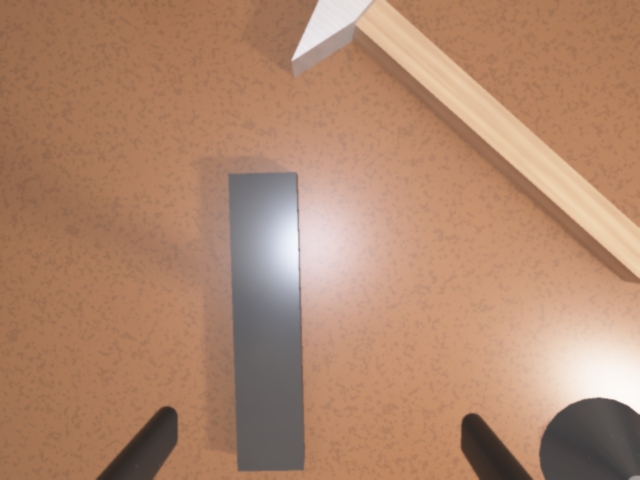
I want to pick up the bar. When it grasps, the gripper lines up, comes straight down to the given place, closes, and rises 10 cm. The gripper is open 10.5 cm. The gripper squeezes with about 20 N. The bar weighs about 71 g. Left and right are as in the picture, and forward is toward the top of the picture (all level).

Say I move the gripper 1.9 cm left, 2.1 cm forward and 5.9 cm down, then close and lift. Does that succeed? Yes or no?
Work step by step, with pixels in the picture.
Open fingertips: [184, 329] and [383, 333]
Their height above the table: 1.7 cm
Way in: clear.
Between the pads: nothing. They close 0.3 cm short of it.
Answer: No

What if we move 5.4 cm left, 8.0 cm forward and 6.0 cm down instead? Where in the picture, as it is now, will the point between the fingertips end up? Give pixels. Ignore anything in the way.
[217, 220]

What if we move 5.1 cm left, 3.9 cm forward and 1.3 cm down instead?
[193, 317]
